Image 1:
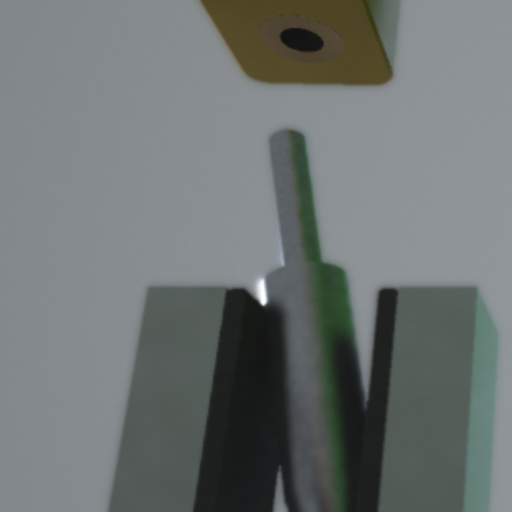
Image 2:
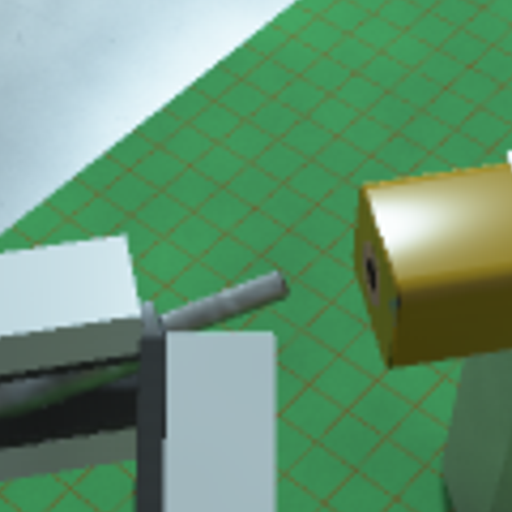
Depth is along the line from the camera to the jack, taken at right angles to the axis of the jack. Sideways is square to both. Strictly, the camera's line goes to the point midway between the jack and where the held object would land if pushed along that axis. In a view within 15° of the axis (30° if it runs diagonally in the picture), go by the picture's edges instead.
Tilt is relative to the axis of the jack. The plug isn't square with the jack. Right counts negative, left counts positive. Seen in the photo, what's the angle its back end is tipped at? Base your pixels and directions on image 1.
-12°

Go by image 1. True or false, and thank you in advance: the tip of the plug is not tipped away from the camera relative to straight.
False

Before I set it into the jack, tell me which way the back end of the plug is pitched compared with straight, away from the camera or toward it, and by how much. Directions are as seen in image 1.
Toward the camera by 9°
